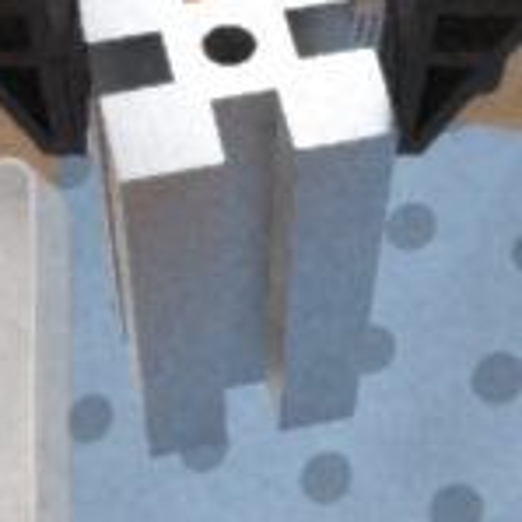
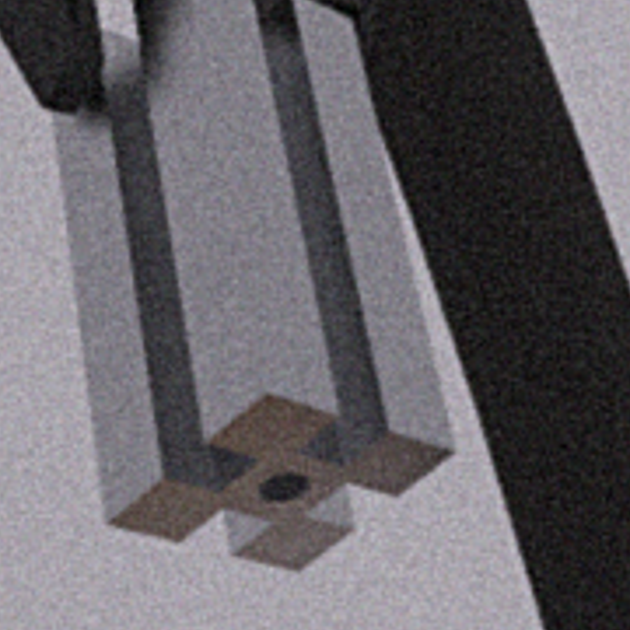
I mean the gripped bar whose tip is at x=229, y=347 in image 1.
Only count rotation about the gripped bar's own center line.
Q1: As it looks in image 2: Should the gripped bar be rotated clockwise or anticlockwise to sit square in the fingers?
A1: anticlockwise
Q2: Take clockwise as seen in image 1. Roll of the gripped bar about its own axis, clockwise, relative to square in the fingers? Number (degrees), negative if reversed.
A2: -13
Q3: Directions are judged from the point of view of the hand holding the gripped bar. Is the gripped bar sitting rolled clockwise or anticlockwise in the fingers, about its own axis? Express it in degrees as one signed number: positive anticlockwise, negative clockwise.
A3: 13
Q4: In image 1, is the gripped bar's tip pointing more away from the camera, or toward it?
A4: away
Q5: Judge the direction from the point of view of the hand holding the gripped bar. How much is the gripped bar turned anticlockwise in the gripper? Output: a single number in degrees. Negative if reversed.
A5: 13
